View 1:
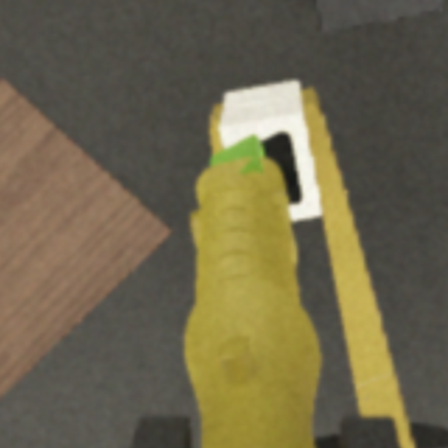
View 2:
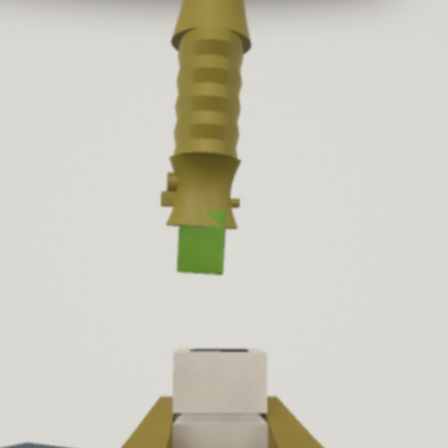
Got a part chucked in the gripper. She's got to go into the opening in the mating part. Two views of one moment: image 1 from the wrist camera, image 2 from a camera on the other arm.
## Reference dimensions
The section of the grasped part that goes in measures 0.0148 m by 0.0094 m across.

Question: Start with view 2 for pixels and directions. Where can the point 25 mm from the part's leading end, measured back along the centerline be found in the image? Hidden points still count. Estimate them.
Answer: (205, 152)
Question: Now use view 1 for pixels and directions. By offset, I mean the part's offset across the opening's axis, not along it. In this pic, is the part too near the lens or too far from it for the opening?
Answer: Too near
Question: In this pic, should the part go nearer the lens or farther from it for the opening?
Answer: Farther
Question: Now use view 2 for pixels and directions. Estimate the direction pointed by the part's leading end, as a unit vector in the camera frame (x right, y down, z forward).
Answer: [-0.05, 1.00, -0.02]
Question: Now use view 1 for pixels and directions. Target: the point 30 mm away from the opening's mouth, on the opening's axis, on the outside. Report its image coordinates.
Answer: (269, 244)
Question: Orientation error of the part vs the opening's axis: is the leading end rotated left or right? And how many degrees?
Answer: 4 degrees left
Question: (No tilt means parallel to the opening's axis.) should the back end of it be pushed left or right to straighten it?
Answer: left
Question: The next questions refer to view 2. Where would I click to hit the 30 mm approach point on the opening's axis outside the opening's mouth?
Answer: (218, 197)
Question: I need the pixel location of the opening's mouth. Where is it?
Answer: (219, 350)
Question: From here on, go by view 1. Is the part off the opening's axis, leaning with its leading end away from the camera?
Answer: No
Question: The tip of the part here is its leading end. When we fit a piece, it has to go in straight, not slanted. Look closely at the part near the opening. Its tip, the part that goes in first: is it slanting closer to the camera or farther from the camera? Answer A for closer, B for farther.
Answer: A
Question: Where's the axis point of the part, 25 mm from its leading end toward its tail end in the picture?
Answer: (246, 252)
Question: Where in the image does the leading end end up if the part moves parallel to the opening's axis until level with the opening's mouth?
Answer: (244, 141)
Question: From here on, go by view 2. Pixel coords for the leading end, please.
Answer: (199, 273)
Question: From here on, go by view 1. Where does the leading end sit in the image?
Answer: (241, 172)
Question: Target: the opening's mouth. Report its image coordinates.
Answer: (270, 171)
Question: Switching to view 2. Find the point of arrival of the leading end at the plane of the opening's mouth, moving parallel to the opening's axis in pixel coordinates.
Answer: (199, 348)
